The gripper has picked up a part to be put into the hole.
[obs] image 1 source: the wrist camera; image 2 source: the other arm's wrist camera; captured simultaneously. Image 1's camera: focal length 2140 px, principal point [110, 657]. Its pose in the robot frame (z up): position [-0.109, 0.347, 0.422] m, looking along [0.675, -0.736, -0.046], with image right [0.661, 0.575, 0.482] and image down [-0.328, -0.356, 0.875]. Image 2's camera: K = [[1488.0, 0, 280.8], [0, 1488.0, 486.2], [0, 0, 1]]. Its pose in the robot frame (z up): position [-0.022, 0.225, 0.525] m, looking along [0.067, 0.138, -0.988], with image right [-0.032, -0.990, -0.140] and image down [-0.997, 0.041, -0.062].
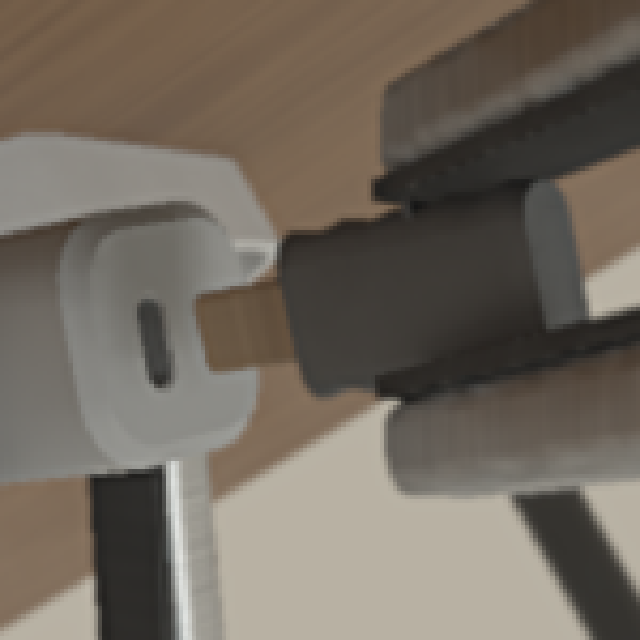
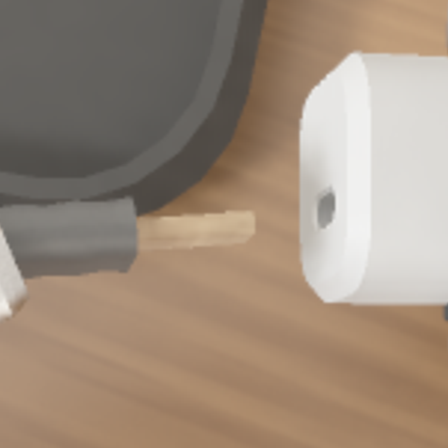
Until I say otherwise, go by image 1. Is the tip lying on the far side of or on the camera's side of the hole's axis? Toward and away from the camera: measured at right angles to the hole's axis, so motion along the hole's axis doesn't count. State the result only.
Camera's side
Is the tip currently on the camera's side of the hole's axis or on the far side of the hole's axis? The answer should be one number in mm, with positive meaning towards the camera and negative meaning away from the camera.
1.7
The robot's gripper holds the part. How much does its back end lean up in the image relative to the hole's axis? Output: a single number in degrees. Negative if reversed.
1
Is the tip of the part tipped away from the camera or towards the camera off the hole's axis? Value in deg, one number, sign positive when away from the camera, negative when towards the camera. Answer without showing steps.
5
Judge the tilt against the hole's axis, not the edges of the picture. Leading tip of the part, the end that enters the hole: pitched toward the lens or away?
Away
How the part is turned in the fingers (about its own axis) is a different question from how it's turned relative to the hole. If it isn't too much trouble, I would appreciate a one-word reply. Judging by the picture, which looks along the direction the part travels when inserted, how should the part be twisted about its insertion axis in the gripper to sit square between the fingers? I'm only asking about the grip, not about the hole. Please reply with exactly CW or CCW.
CW
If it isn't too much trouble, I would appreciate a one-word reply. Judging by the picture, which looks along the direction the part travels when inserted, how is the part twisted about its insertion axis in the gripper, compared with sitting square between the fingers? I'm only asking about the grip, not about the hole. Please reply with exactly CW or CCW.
CCW
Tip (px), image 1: [208, 334]
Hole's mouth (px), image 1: [156, 342]
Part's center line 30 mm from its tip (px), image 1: [535, 273]
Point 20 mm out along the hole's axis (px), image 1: [366, 307]
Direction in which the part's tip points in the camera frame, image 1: [-0.64, 0.01, 0.77]
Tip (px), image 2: [248, 227]
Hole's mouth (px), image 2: [323, 209]
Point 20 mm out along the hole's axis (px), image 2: [97, 203]
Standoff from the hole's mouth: 6.8 mm
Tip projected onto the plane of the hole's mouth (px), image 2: [324, 229]
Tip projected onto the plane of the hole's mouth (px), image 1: [141, 345]
